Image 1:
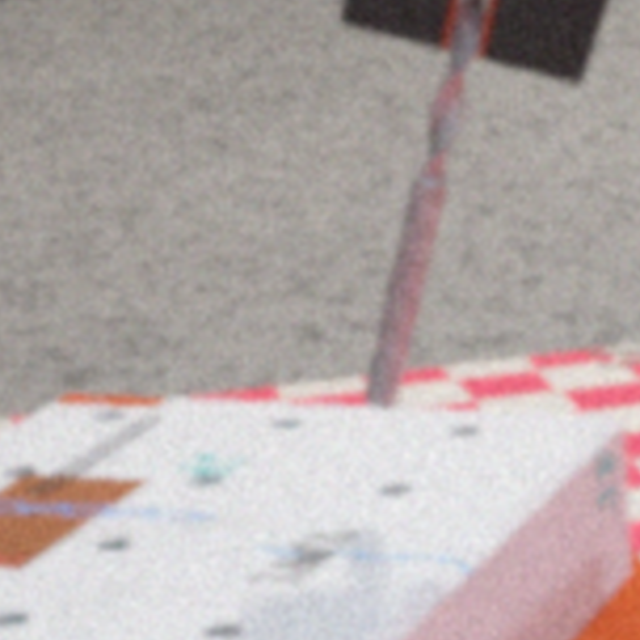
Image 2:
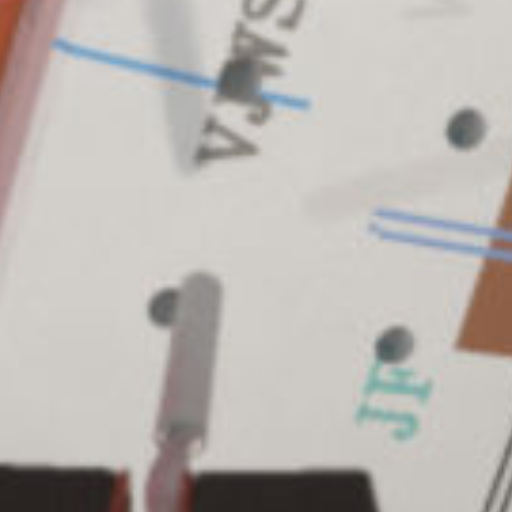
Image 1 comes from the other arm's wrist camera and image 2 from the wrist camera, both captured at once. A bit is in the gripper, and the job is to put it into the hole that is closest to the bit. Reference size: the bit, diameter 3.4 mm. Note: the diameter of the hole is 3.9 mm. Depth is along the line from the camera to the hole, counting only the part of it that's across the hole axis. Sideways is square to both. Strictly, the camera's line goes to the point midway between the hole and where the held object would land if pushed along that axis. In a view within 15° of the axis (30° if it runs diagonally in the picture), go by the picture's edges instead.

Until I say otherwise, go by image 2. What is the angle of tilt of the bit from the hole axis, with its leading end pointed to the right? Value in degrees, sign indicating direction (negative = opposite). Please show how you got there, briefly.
Leading end at (201, 289)
30 mm back along its center line: (173, 487)
If it were straight, that would be at (315, 475)
The difference has a component of 128.4 px to the left
At about 16.21 px/mm, that's 128.4 / 16.21 = 7.9 mm
Its tail end leans asin(7.9 / 30) = 15° that way, so its leading end points to the right
=> +15
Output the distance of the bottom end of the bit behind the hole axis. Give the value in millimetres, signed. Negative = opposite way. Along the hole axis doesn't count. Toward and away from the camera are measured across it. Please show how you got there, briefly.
Image 2: leading end at (201, 289), hole at (170, 308)
Image 1: leading end at (378, 405), hole at (394, 489)
Let g be the gap along the axis, d the offset away from image 2's camera, and s the offset to the right in image 2
s ≈ 3.0 mm
In image 2 it looks -0.2 mm out along the axis: 0.46 g + 0.89 d - 0.02 s = -0.2
In image 1 it looks 8.6 mm out along the axis: 0.95 g + 0.28 d - 0.1 s = 8.6
Solving: g = 11.1 mm, d = -5.9 mm
=> -5.9
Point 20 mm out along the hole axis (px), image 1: (379, 303)
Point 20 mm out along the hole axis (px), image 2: (227, 415)
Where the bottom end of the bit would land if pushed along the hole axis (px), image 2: (171, 238)
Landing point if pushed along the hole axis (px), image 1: (387, 509)
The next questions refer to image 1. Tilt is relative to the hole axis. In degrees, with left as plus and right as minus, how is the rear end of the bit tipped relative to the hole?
-17°
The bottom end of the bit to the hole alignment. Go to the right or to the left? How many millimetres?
Right, 0.9 mm
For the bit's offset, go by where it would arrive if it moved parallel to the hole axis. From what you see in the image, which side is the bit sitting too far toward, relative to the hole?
The left
